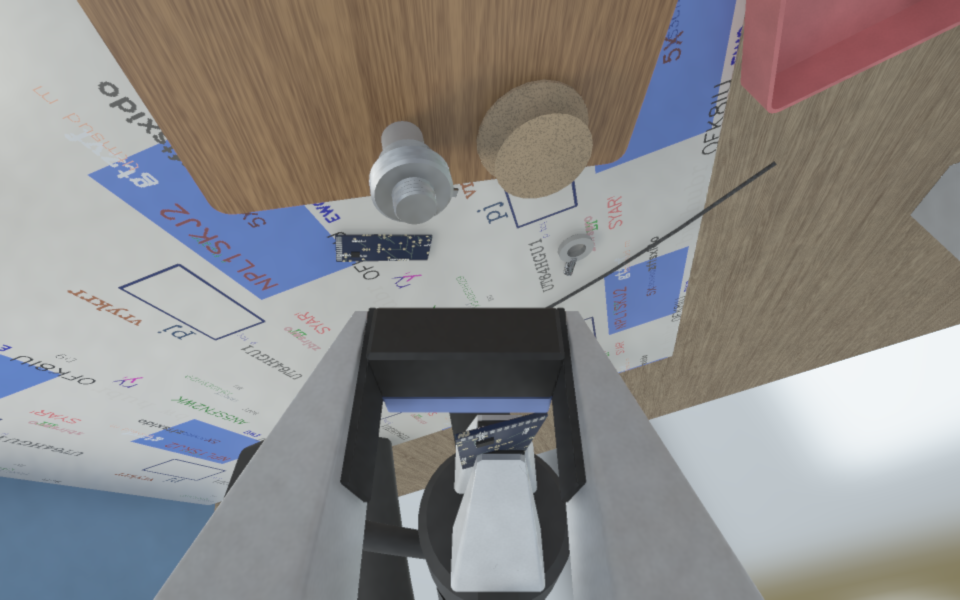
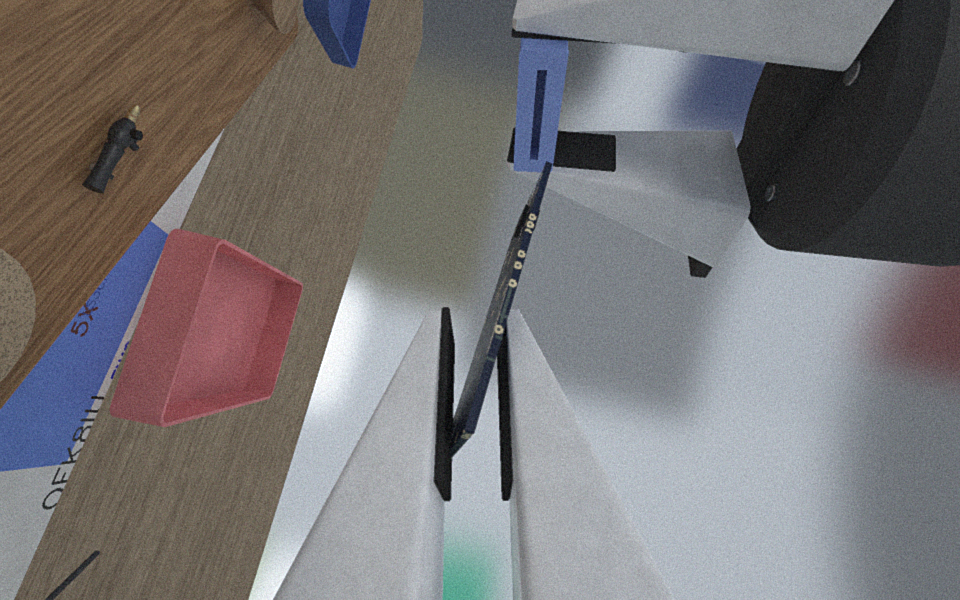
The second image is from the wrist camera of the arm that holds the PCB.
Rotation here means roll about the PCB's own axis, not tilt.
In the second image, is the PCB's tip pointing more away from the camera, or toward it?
away
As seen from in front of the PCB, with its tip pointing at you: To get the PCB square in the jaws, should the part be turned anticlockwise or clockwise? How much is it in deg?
clockwise, 15°
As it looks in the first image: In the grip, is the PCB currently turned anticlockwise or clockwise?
anticlockwise
